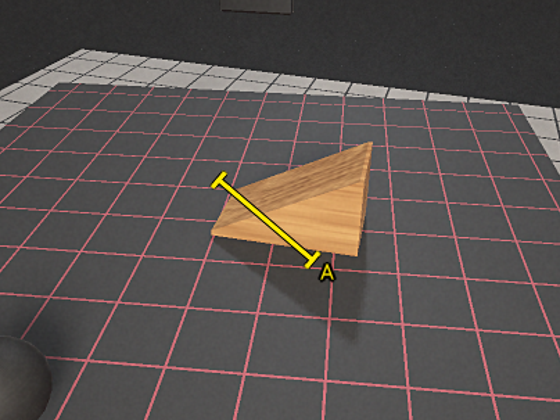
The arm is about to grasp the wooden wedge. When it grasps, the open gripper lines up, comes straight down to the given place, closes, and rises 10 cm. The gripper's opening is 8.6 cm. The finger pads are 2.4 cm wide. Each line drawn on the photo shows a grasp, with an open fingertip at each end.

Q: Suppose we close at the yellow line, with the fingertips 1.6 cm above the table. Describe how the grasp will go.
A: It slips out of the fingers as they lift.
